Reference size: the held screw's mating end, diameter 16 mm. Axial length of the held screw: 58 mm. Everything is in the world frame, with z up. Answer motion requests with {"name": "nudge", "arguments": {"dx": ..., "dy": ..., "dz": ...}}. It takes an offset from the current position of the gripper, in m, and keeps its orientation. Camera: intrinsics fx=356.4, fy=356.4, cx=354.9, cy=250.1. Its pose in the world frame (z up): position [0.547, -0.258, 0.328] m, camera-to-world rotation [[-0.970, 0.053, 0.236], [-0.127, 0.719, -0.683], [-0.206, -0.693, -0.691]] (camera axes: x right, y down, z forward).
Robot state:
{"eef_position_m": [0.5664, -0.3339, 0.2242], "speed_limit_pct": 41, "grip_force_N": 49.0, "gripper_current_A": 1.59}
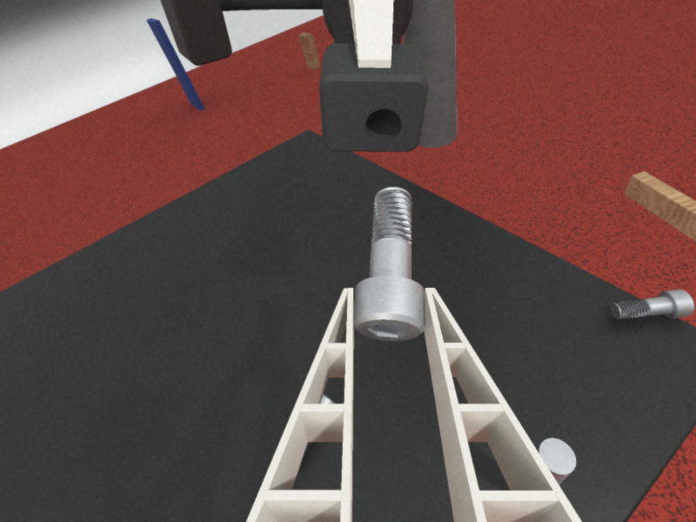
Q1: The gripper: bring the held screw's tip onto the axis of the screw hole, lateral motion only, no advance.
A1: {"name": "nudge", "arguments": {"dx": 0.0003, "dy": 0.0015, "dz": 0.0163}}
